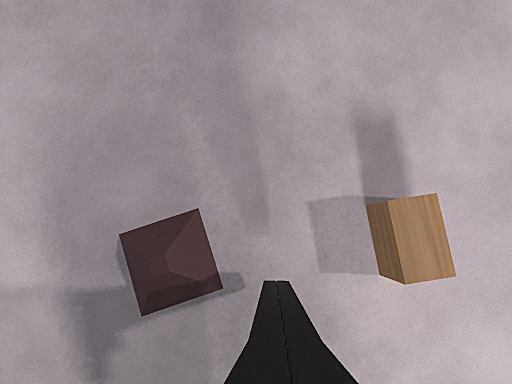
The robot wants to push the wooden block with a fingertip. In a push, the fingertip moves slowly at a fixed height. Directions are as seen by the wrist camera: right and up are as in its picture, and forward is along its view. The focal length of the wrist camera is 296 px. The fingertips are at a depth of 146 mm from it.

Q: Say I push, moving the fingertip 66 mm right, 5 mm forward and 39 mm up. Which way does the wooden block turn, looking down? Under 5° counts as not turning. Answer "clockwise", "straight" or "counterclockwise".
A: clockwise

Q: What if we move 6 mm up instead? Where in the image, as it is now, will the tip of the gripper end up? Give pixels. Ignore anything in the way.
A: (275, 275)

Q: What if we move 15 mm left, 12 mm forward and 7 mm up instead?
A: (245, 268)

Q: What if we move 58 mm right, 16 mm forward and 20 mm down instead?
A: (380, 314)

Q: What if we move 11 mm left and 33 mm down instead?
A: (253, 355)

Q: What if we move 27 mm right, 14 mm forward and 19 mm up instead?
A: (324, 245)

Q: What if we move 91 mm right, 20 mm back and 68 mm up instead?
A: (493, 143)
